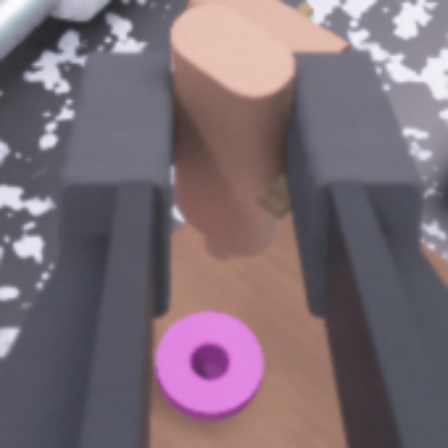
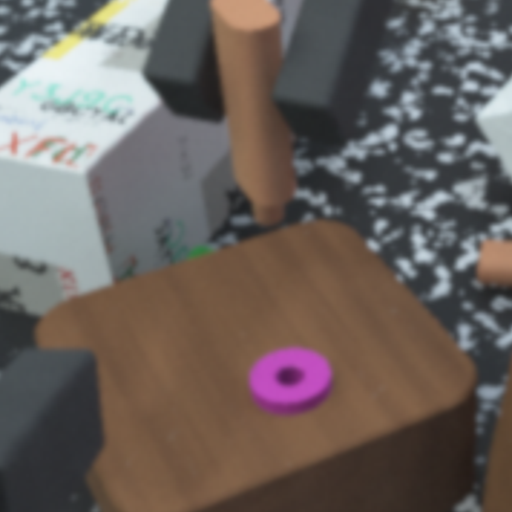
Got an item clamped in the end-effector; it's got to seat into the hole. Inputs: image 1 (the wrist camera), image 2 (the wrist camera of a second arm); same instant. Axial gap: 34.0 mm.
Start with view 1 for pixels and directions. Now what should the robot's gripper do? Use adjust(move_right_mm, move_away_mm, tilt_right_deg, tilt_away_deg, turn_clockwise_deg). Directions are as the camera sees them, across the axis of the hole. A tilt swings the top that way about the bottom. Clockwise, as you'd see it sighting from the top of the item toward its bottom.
adjust(-0.1, 0.2, 2, -2, 0)
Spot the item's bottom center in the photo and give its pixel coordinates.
[224, 243]
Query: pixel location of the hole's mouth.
[209, 361]
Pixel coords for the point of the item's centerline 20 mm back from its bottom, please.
[228, 145]
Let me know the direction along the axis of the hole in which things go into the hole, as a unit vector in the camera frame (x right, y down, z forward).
[-0.03, 0.58, 0.81]
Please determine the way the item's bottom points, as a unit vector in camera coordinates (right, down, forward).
[0.00, 0.61, 0.79]
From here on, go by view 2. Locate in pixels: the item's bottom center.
[269, 216]
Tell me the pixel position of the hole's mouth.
[290, 375]
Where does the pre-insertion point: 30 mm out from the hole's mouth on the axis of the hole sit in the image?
[271, 238]
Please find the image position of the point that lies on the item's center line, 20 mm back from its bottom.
[256, 108]
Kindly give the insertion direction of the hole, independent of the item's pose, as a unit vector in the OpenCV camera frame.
[0.03, 0.75, 0.67]
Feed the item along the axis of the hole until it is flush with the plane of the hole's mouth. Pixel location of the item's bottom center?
[290, 374]
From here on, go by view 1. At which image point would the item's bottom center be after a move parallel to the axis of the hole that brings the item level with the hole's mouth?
[210, 362]
